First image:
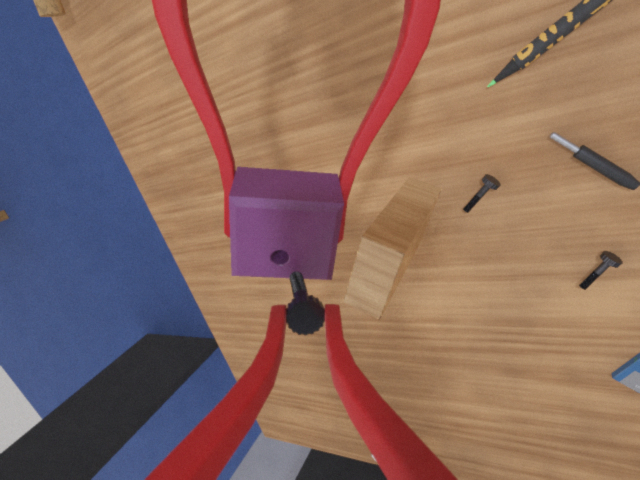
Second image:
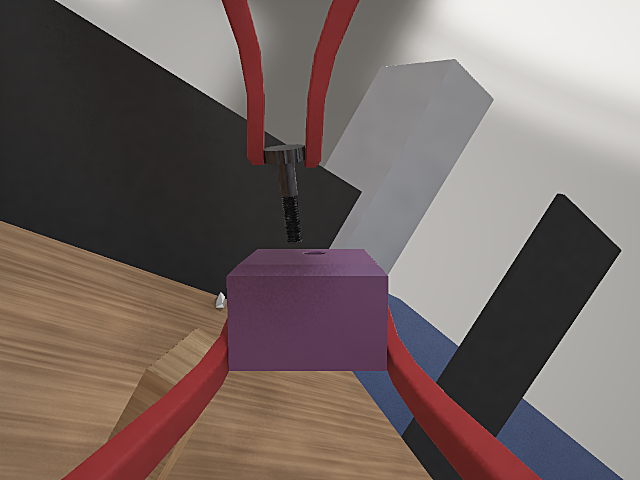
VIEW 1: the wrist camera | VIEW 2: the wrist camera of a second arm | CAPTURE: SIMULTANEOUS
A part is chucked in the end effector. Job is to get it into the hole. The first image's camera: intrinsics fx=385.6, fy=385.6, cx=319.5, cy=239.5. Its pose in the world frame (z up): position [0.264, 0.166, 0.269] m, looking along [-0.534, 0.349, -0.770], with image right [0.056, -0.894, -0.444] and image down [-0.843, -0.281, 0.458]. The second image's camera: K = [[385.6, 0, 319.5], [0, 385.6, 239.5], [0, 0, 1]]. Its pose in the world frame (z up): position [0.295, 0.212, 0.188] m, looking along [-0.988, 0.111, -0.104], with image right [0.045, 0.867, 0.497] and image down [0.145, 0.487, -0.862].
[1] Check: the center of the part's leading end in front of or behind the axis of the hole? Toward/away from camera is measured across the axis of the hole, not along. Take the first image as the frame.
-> Behind
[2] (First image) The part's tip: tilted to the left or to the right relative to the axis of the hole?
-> Left
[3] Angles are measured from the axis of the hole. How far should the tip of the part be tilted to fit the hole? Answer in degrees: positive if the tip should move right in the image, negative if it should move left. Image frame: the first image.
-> +5°
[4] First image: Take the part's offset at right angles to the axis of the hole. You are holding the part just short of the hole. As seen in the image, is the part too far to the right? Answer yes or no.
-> Yes
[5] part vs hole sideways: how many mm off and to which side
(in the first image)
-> 5.9 mm, right
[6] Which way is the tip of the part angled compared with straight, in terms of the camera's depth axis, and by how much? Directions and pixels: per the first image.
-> Away from the camera, 15°
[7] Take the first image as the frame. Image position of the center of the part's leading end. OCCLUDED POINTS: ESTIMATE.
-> (296, 277)
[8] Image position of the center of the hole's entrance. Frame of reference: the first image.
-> (280, 258)
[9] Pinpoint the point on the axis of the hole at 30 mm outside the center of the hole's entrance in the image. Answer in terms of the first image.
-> (276, 320)
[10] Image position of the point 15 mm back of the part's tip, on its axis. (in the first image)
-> (301, 296)
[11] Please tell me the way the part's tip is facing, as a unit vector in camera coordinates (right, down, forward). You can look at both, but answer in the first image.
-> [-0.16, -0.34, 0.93]
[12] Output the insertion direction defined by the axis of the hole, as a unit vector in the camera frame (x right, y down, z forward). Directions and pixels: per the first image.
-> [-0.06, -0.57, 0.82]
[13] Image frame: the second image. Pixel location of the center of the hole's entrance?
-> (314, 252)
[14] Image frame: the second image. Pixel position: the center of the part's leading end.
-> (294, 240)
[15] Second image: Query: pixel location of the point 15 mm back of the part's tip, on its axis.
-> (289, 193)
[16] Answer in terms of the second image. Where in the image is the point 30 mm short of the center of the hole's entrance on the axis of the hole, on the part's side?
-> (314, 147)
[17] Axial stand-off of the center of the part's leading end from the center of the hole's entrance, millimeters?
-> 2.9 mm
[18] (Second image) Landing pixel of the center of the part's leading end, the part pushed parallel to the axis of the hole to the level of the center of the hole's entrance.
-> (294, 249)
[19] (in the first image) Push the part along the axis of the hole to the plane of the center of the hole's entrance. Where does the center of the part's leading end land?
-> (296, 272)
